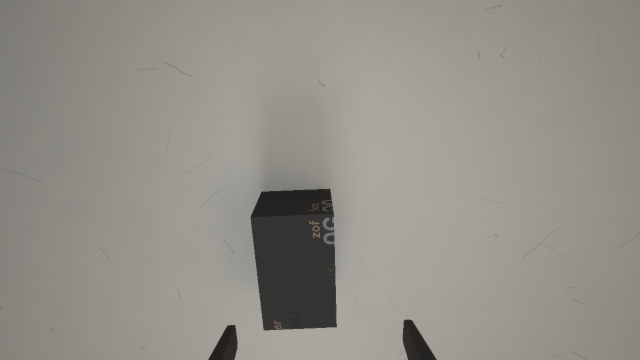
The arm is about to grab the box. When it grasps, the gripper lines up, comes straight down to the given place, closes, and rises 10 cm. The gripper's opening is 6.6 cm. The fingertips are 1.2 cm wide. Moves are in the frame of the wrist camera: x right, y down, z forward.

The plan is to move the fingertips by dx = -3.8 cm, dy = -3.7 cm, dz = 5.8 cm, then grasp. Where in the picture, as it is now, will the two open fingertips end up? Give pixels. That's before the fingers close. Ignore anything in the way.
(196, 221) and (311, 218)

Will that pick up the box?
No.

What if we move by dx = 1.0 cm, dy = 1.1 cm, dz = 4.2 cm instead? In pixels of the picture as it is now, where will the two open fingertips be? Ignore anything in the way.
(276, 317) and (401, 313)

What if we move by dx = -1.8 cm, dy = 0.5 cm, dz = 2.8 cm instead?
(214, 316) and (351, 312)

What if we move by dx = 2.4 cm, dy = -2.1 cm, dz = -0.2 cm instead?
(296, 283) and (464, 278)
